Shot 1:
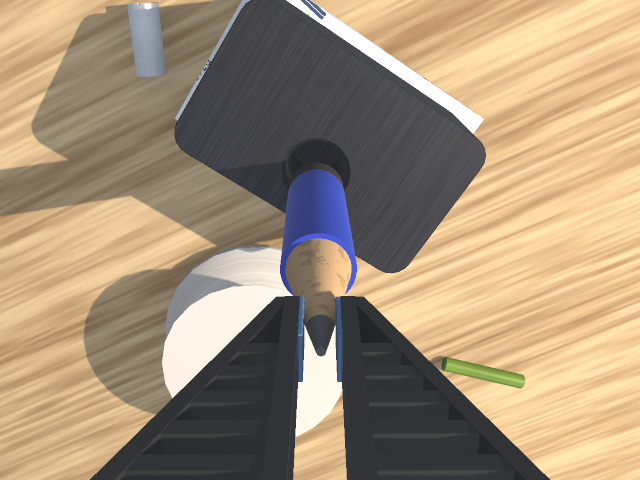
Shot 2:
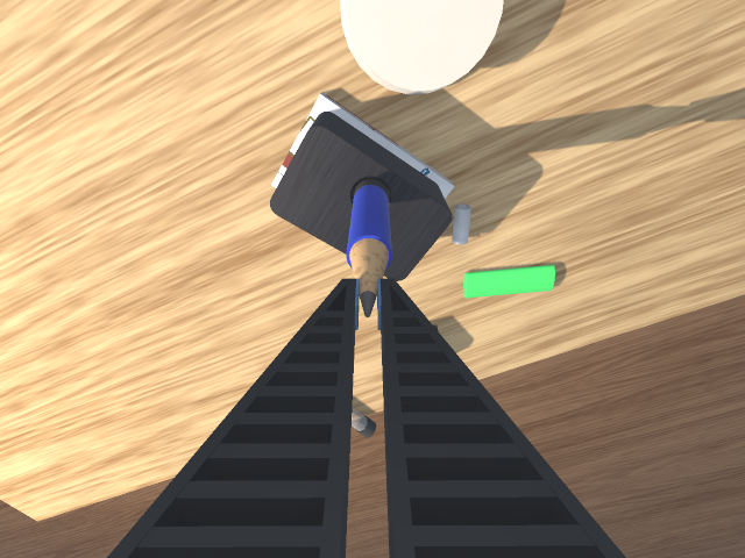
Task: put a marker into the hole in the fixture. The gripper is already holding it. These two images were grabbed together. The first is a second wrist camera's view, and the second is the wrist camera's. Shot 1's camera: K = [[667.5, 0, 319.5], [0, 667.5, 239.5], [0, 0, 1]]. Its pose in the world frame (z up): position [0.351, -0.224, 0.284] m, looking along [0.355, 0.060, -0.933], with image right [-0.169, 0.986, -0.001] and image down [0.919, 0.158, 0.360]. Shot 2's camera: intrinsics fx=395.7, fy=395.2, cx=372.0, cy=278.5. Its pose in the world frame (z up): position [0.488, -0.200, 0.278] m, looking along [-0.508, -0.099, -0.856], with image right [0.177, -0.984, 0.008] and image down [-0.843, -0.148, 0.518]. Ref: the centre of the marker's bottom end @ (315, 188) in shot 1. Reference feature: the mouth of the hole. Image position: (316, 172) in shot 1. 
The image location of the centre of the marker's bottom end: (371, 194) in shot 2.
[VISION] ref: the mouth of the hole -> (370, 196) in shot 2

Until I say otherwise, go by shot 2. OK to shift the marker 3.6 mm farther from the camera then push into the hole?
Yes. It's already straight, so go ahead.
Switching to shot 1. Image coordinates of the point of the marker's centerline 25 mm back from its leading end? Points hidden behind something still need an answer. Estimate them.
(316, 211)
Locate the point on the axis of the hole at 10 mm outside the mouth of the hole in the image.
(315, 180)
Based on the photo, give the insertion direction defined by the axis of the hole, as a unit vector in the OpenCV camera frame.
[0.00, -0.36, 0.93]
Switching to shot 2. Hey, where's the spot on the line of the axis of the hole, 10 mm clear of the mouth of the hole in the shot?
(371, 202)
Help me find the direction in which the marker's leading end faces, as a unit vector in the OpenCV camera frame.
[0.01, -0.53, 0.85]
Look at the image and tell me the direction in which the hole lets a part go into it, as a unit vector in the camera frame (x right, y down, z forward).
[-0.01, -0.52, 0.86]
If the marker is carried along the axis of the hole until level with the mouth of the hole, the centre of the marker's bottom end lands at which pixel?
(370, 190)
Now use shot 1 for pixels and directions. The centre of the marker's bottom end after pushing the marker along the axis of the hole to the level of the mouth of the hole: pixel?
(316, 182)
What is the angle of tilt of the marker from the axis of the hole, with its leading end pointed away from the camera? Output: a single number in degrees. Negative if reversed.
+1
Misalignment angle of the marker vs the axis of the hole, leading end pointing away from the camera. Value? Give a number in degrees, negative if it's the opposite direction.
+1
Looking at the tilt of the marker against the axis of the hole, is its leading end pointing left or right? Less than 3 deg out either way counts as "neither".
neither
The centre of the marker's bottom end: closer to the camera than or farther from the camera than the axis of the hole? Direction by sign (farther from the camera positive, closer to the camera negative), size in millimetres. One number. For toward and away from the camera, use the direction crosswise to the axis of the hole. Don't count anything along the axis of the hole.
+3.6
